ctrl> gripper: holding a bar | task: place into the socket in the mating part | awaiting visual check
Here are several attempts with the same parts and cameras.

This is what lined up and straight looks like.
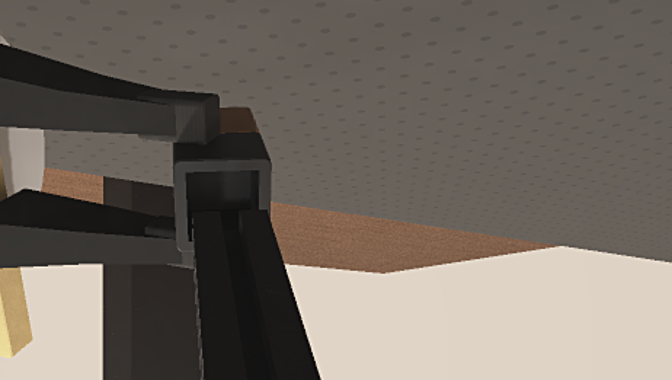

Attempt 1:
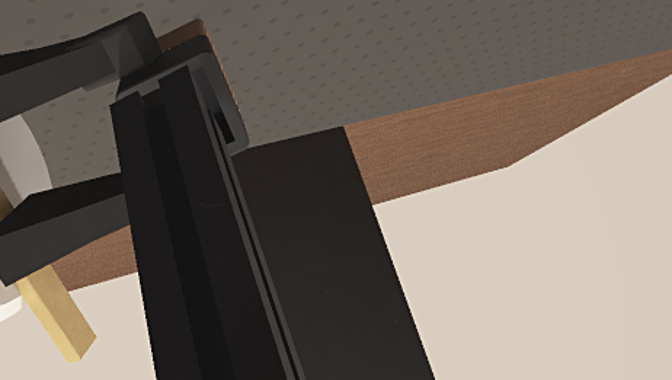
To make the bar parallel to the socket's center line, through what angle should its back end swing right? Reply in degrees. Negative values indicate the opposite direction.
-7.6
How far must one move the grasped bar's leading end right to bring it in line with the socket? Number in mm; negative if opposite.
+3.2
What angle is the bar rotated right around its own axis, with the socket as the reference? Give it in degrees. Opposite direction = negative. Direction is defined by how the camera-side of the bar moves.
-1.8
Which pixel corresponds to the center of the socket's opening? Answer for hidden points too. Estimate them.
(184, 121)

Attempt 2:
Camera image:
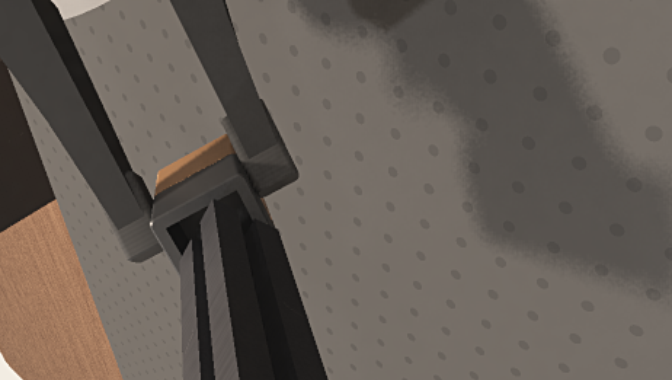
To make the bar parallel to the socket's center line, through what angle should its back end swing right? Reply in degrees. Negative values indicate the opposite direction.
0.0
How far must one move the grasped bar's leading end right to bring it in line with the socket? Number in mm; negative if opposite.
-1.7
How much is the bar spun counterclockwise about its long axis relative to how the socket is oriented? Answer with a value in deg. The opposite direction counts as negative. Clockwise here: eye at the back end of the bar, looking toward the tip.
+34.8
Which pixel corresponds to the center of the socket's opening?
(219, 243)

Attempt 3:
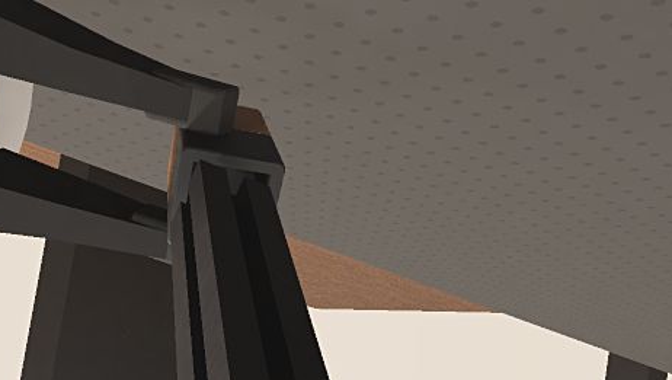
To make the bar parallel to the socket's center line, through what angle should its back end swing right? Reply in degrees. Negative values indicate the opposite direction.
0.0
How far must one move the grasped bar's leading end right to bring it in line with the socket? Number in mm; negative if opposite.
+1.2
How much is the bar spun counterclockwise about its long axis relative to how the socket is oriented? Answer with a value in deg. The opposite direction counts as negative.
-13.2
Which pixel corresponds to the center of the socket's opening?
(225, 205)

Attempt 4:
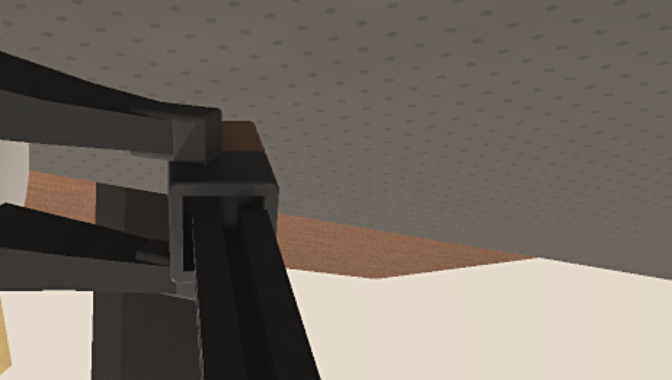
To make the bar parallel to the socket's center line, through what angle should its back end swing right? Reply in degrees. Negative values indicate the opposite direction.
0.0
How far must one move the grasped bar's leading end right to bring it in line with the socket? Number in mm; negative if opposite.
-0.9
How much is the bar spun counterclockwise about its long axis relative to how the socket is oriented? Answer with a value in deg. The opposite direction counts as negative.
+1.5
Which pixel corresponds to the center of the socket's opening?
(223, 234)

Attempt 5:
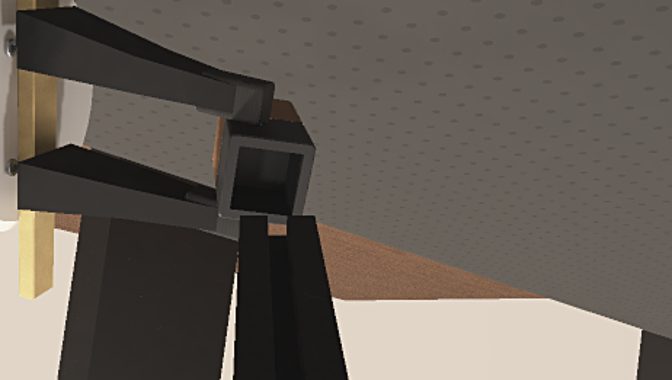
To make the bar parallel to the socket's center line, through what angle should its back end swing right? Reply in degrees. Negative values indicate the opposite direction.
+4.2
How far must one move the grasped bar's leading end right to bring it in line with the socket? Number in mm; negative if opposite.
+1.9
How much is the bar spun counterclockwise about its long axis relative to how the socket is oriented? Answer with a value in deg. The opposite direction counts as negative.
+8.8
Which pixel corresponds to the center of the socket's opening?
(266, 182)
